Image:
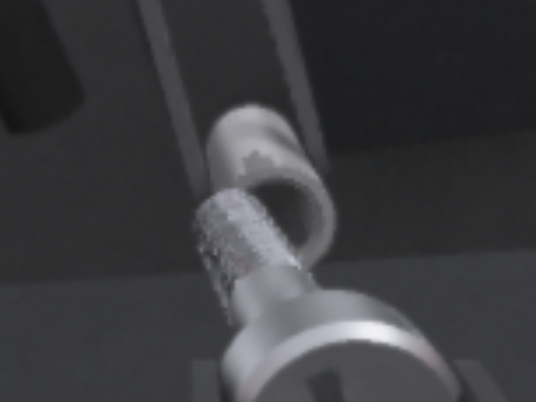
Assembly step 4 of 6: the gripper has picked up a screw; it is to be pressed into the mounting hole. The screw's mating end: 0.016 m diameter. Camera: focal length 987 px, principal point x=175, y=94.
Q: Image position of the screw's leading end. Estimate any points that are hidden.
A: x=230, y=225
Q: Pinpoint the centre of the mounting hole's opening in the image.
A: x=276, y=222
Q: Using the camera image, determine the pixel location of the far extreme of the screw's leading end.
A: x=239, y=256
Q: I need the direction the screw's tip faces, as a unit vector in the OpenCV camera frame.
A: [-0.10, -0.16, 0.98]
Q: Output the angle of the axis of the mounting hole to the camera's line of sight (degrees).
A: 19
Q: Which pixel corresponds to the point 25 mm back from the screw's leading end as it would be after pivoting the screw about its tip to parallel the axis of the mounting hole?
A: x=238, y=266
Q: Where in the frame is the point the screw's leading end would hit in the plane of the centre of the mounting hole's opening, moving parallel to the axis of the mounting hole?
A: x=229, y=219
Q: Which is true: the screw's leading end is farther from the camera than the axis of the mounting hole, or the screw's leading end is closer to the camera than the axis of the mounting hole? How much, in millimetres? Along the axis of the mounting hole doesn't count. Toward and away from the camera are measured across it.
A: 3.3 mm closer
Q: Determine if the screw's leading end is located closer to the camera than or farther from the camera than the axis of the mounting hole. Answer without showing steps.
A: Closer
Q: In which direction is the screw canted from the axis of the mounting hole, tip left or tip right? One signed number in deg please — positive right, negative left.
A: -6
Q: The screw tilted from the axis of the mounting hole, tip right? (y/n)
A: No
